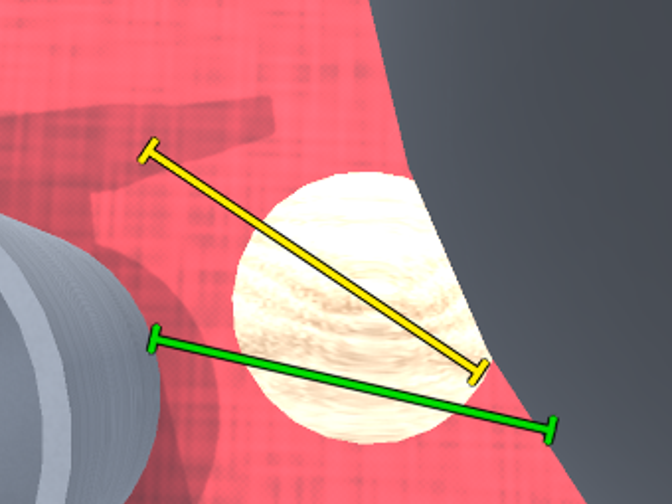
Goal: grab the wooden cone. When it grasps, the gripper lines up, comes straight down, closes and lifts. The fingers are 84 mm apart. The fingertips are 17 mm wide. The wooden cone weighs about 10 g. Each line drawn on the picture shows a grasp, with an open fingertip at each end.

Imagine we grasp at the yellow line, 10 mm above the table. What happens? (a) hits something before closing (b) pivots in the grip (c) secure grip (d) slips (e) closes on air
d
